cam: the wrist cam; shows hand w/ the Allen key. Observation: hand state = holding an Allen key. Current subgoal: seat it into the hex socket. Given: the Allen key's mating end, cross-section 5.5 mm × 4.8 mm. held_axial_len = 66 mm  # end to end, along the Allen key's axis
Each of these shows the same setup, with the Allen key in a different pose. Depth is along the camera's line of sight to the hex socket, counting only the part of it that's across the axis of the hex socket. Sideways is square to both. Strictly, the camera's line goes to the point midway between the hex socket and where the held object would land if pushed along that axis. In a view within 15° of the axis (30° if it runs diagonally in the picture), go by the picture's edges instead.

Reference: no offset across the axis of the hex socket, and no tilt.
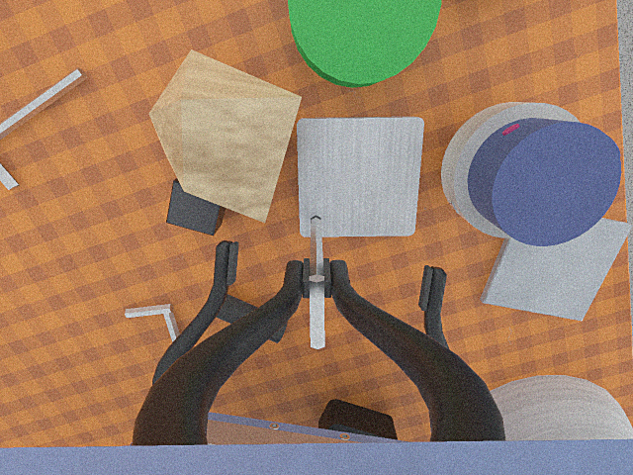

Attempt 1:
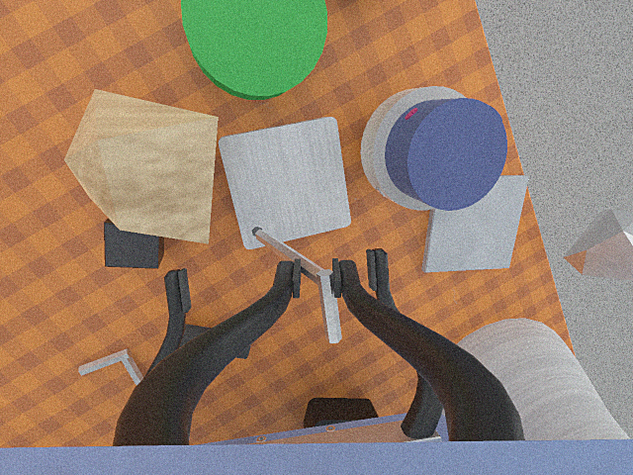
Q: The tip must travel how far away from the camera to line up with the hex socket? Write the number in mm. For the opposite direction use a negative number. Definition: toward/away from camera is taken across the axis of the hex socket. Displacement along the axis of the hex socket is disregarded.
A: 2.0
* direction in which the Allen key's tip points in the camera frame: [-0.46, -0.24, 0.86]

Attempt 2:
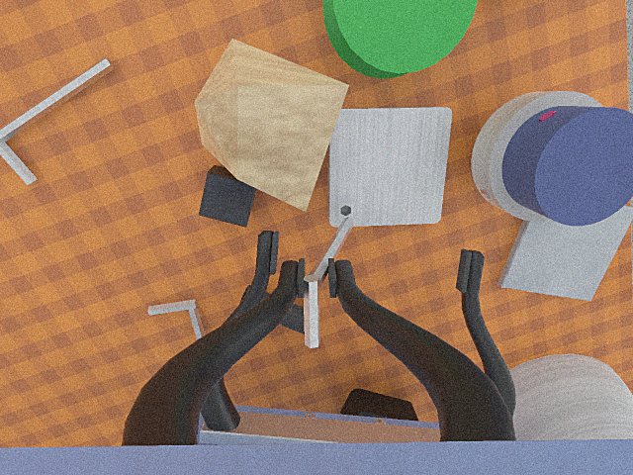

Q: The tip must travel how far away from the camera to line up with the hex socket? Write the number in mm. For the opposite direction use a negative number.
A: -2.7
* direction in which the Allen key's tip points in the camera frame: [0.27, -0.36, 0.89]

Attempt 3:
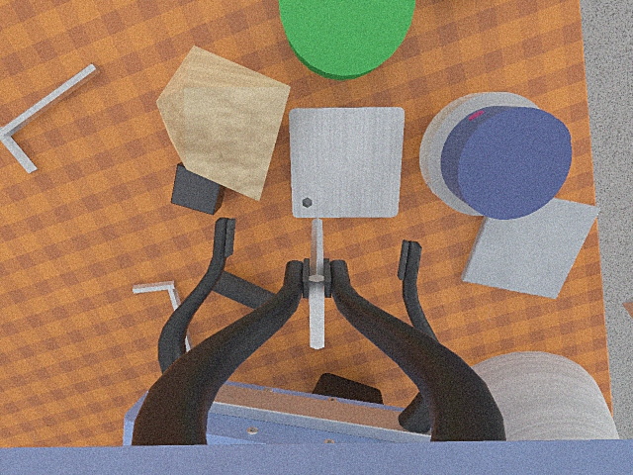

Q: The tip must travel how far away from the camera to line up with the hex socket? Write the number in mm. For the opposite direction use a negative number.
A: -3.5
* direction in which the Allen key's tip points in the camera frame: [0.01, -0.35, 0.94]

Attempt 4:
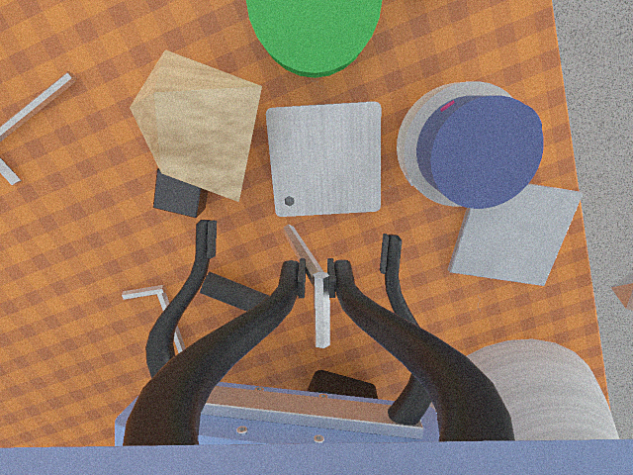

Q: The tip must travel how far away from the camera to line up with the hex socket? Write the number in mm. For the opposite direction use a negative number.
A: -6.7
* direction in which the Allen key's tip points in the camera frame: [-0.23, -0.29, 0.93]
